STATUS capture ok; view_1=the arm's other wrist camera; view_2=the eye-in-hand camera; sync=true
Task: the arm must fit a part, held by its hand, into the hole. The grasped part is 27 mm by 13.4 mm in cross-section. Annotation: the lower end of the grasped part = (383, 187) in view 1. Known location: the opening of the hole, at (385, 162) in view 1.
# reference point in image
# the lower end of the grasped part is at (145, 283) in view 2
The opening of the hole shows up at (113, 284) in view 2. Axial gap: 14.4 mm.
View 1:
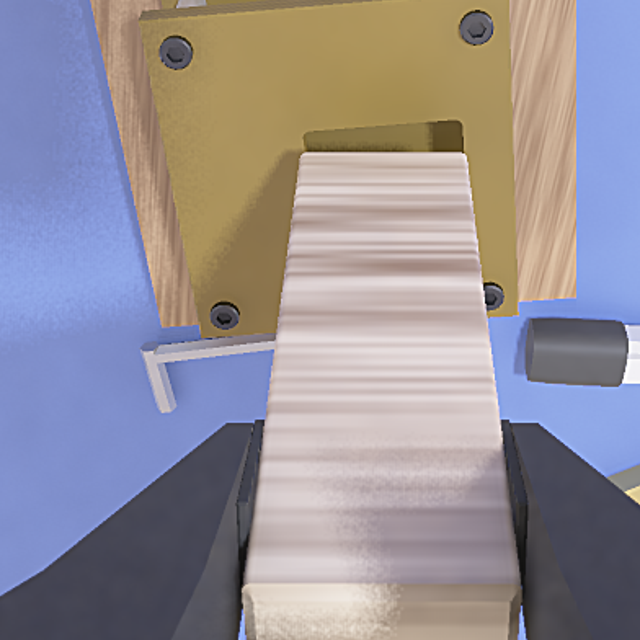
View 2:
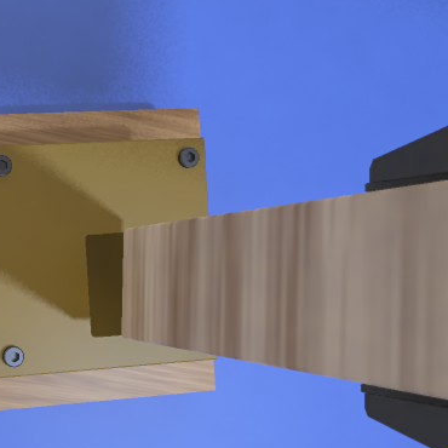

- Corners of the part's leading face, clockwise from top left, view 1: (307, 156), (459, 156), (457, 218), (309, 218)
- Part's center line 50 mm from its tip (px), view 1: (382, 347)
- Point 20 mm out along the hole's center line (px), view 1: (385, 217)
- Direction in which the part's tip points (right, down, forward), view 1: [0.00, -0.54, 0.84]
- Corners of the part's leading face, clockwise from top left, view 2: (125, 232), (167, 234), (165, 334), (123, 333)
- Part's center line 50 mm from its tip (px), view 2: (279, 286)
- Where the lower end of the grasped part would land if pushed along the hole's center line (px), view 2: (122, 283)
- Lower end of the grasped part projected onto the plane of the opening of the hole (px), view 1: (383, 149)
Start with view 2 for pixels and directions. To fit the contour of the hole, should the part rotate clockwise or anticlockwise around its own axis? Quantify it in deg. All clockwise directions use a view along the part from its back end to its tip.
Anticlockwise, 5 deg
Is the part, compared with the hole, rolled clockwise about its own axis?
Yes
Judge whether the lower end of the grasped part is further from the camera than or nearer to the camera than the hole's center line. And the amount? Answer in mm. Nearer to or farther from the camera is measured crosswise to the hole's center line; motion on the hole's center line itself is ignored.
Further, 2.5 mm
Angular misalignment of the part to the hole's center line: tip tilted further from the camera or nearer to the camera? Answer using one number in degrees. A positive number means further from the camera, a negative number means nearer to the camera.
-2
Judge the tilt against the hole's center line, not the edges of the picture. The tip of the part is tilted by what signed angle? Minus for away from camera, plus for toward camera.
+2°
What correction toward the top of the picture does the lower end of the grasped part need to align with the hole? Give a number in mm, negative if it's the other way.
-0.4
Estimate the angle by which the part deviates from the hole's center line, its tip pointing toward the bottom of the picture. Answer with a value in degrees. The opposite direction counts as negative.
0
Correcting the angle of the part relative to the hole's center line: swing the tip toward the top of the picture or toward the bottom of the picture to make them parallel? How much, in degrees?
0 deg
